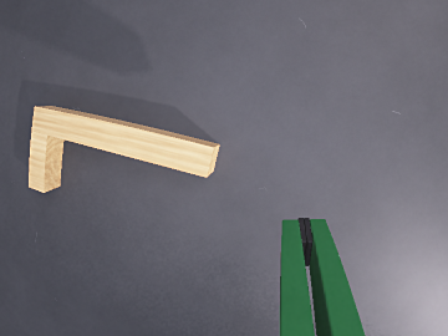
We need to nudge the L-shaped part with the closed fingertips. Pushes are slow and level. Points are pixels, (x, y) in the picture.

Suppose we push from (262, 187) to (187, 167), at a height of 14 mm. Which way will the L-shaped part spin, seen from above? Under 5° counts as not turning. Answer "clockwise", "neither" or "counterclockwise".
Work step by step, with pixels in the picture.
In the picture, it goes mostly left.
The center of mass is at (95, 141).
The push's line passes through the center of mass.
Pushing left, through the center of mass, slides it with almost no turn.
Answer: neither
